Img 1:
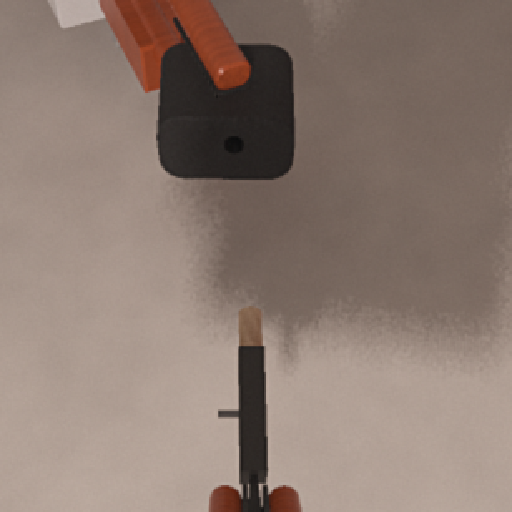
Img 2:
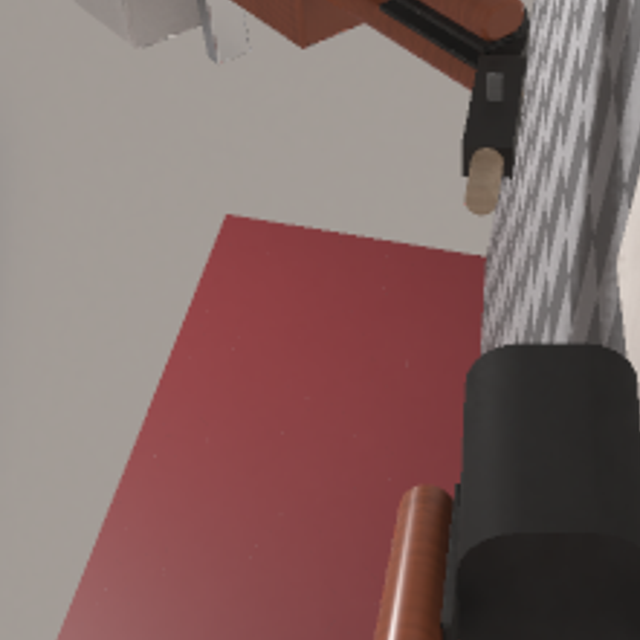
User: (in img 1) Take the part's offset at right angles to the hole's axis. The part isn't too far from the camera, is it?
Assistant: No, it isn't.
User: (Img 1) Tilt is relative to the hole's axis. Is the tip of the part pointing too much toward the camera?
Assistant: Yes
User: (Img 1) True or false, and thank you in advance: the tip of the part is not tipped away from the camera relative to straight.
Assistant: True
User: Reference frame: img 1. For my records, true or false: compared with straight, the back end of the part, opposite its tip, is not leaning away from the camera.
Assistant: False
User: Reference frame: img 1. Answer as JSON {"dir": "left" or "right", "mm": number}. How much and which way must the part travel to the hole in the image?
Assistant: {"dir": "left", "mm": 4.5}
